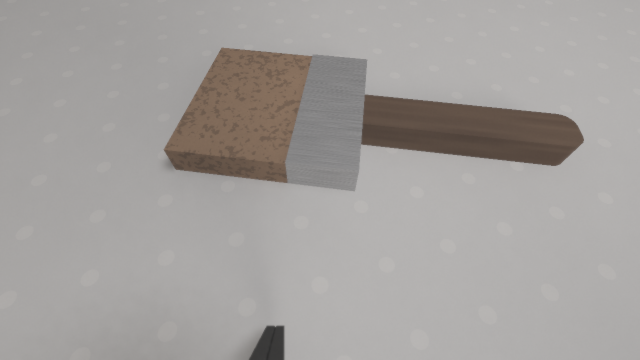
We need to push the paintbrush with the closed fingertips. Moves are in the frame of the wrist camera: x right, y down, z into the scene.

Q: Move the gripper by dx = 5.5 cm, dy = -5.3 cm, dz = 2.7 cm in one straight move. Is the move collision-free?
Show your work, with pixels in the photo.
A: Path of the gripper's tip: (276, 338) to (440, 149)
Height above the table: 0.6 cm to 1.6 cm
Nothing is in the way.
Answer: Yes
